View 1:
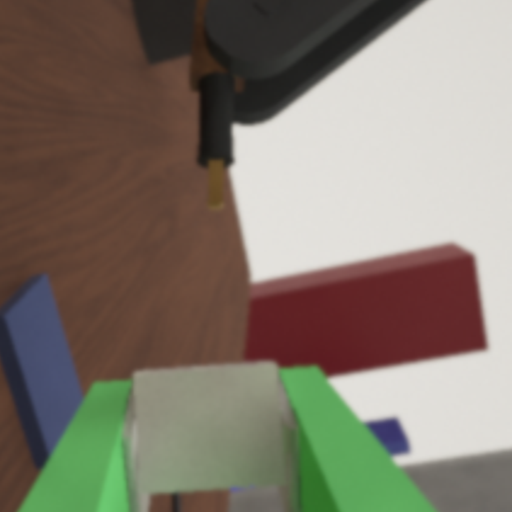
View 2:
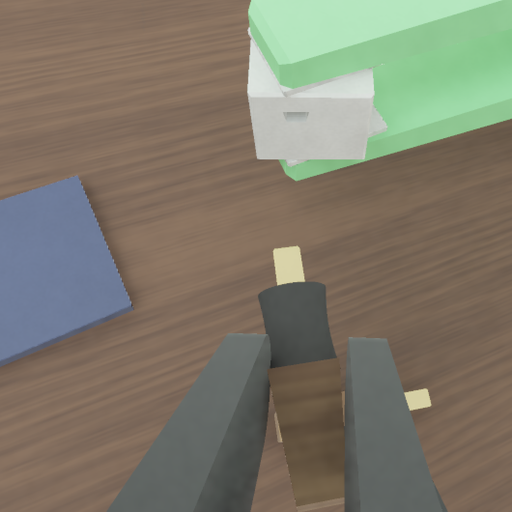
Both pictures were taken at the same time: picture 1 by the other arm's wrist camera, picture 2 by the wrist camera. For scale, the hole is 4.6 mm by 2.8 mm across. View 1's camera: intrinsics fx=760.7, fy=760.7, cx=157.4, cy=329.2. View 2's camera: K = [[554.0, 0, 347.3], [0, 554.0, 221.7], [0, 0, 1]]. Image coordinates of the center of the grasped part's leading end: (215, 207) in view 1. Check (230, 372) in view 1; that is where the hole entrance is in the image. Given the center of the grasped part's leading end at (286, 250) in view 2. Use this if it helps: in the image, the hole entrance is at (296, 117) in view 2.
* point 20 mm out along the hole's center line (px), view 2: (295, 216)
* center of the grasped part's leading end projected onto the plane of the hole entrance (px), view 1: (228, 373)

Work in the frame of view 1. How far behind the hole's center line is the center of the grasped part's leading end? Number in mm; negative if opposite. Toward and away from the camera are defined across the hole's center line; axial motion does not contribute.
1.3
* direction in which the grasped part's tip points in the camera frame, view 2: [-0.18, -0.82, 0.54]
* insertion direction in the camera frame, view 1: [0.07, 0.99, -0.15]
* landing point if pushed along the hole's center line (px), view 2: (288, 117)
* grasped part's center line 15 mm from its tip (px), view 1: (216, 111)

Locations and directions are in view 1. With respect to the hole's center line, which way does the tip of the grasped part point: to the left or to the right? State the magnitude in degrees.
5° left

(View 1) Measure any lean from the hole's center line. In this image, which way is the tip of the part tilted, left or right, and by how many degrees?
Left, 5 degrees

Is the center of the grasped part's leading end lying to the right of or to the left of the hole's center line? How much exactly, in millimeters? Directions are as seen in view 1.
0.2 mm left
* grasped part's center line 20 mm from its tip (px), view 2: (304, 378)
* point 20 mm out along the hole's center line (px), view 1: (219, 242)

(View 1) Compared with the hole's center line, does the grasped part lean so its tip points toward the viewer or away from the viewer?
away

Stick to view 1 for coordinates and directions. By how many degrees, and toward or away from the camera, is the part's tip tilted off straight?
8 degrees, away from the camera.

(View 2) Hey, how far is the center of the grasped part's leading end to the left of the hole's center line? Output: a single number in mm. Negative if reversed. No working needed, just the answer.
1.3

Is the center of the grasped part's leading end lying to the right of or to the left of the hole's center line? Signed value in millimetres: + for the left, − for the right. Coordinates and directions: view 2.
1.3
